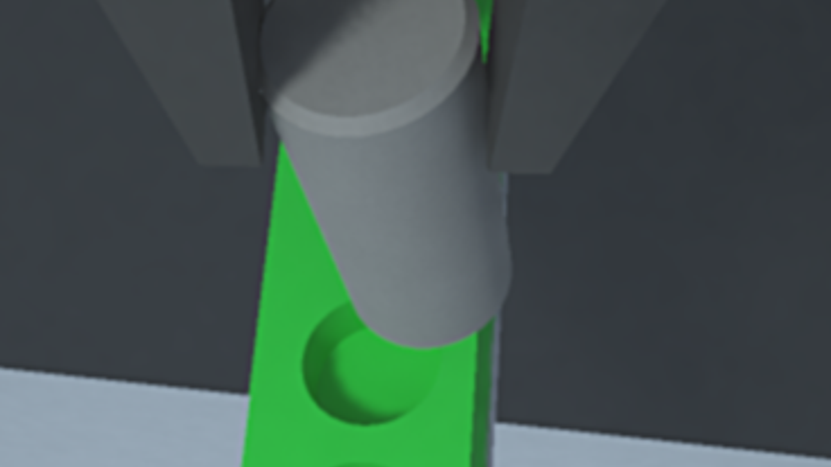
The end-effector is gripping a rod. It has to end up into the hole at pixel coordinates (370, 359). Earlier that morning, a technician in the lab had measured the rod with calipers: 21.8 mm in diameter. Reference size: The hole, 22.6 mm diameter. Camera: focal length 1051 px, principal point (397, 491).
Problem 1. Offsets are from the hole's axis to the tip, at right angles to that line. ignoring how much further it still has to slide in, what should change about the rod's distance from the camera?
make it farther
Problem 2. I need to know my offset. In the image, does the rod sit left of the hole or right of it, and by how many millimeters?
Right of it, 12.2 mm
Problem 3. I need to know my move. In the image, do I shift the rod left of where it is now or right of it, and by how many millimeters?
Left of it, 12.2 mm
